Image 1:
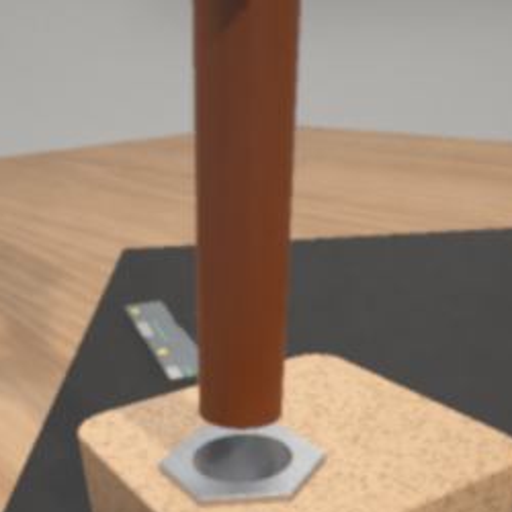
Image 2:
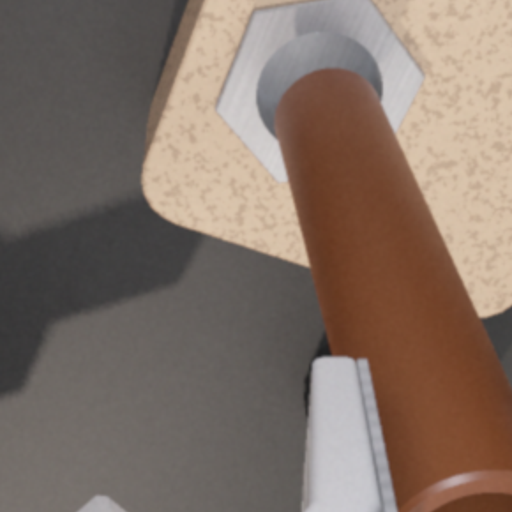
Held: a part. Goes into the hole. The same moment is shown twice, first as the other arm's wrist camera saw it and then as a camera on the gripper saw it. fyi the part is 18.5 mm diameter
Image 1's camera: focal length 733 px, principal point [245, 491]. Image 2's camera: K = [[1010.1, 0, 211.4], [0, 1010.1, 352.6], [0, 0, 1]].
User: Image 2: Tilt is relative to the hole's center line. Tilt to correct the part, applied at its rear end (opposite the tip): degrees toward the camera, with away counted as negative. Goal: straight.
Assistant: 2.7°
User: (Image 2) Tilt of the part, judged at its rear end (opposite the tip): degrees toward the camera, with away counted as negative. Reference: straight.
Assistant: -2.7°
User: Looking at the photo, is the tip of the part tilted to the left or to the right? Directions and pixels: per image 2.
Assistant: To the left.
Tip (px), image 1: [240, 411]
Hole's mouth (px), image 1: [242, 456]
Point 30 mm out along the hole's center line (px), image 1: [235, 329]
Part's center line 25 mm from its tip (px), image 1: [242, 298]
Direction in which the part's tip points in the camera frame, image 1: [-0.02, 0.87, 0.50]
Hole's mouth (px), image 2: [319, 94]
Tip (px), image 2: [327, 119]
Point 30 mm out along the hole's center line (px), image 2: [336, 170]
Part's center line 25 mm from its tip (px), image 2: [353, 191]
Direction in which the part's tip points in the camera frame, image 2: [-0.07, -0.62, 0.78]
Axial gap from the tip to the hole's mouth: 11 mm
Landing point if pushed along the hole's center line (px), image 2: [321, 93]
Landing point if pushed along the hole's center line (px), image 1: [242, 455]
